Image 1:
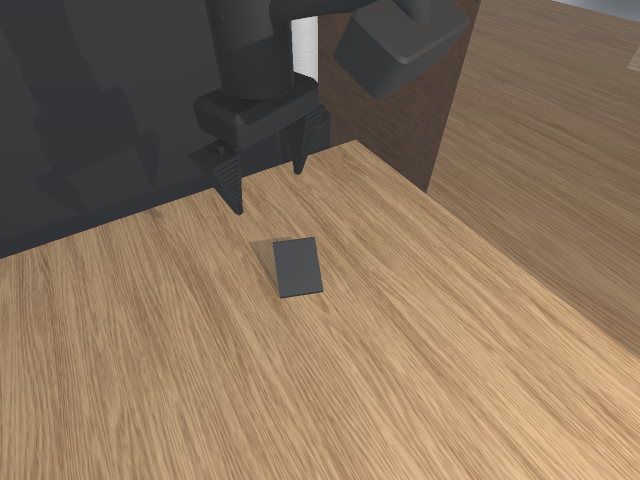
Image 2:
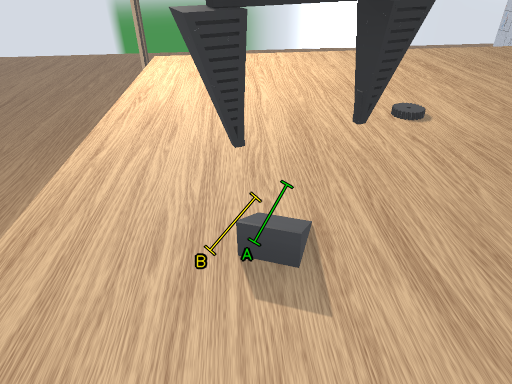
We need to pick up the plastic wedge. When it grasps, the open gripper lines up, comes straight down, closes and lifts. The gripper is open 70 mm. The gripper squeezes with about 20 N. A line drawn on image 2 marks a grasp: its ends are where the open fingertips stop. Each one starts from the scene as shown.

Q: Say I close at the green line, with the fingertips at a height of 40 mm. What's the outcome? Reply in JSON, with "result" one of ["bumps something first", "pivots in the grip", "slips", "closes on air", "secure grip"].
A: {"result": "closes on air"}

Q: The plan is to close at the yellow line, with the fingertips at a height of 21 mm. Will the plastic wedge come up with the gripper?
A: No.
